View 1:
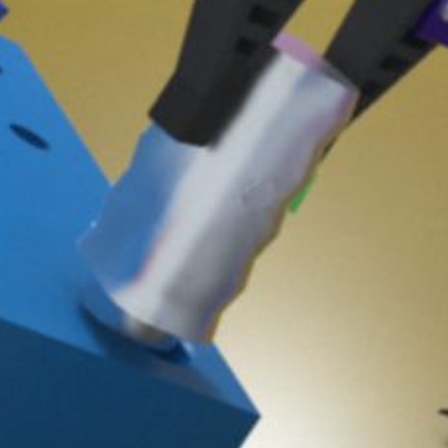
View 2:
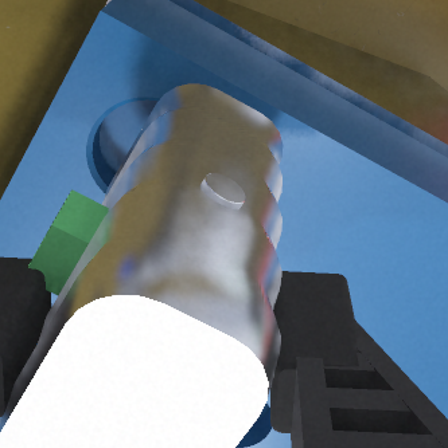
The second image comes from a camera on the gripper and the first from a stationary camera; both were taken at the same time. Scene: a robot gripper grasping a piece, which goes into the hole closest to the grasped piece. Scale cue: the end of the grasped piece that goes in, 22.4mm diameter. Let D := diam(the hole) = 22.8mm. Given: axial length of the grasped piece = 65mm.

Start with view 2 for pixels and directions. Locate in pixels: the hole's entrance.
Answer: [149, 156]

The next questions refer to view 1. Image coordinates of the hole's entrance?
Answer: [146, 330]

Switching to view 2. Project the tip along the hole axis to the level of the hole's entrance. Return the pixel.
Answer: [197, 157]

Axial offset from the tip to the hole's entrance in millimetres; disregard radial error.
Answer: 2 mm

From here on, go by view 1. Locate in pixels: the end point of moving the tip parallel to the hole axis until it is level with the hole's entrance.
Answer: [120, 328]

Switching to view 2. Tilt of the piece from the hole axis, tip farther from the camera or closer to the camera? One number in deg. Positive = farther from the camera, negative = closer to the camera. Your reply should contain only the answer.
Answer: -2

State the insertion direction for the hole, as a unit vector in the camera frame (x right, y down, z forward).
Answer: [0.01, -0.30, 0.95]

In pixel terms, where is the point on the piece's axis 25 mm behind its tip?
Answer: [178, 230]

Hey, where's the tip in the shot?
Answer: [196, 161]

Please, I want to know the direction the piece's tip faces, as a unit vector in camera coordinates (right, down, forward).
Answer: [0.03, -0.34, 0.94]

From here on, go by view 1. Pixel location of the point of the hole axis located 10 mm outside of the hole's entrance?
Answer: [171, 291]

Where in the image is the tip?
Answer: [126, 320]

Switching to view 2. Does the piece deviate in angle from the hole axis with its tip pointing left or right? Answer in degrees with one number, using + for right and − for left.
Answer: 0

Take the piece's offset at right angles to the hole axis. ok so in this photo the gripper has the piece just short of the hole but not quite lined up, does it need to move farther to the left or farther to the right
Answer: farther to the left

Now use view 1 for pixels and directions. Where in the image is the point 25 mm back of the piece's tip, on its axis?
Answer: [188, 217]
